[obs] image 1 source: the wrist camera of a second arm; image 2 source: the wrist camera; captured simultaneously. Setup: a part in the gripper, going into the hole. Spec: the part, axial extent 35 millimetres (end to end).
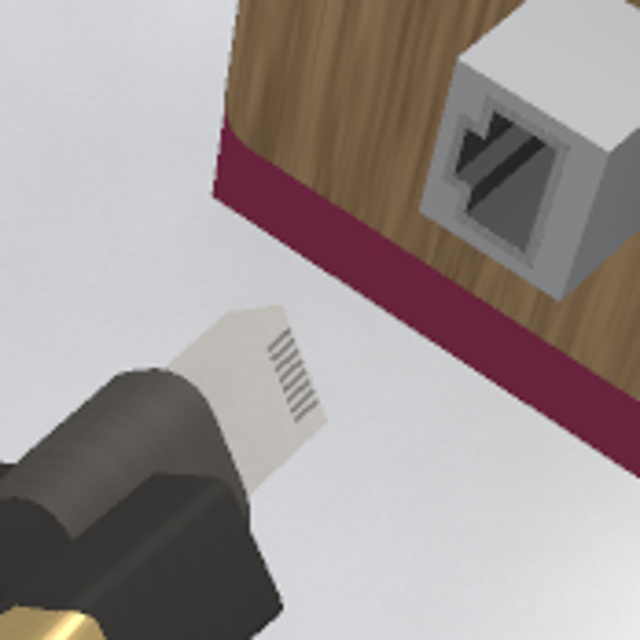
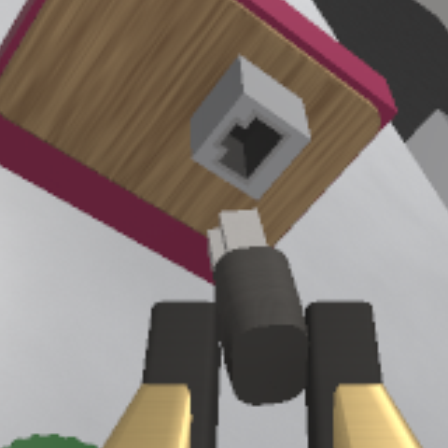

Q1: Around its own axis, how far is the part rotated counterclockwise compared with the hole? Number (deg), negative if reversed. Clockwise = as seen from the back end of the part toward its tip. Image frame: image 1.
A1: 38
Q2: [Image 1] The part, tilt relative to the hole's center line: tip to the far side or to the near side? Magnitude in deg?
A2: 5° to the far side
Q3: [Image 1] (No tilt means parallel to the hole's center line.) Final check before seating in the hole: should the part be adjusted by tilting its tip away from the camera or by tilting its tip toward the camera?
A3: It should be adjusted by tilting its tip 5° toward the camera.
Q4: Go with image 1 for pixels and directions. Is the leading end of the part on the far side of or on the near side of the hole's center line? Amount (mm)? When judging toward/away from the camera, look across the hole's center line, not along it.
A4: 3.9 mm to the far side
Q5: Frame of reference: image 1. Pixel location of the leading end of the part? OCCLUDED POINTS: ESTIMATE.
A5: (279, 365)
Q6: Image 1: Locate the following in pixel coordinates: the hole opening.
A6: (509, 183)
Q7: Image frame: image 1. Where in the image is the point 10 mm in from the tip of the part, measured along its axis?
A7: (214, 424)
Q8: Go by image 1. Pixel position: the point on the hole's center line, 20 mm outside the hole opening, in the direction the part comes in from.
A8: (379, 297)
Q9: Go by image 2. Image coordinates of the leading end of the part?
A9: (238, 237)
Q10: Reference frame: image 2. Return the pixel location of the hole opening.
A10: (251, 149)
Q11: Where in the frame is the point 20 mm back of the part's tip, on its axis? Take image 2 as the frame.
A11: (255, 306)
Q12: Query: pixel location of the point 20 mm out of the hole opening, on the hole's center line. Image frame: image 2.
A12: (257, 203)
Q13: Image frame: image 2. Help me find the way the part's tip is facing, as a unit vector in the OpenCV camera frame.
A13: [-0.16, -0.66, 0.73]
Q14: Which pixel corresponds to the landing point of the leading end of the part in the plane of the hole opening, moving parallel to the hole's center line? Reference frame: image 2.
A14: (231, 152)
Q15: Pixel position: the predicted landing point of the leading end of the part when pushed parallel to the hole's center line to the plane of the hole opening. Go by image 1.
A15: (478, 193)
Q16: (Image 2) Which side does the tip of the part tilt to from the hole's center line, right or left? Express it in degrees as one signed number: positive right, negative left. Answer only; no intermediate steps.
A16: -5
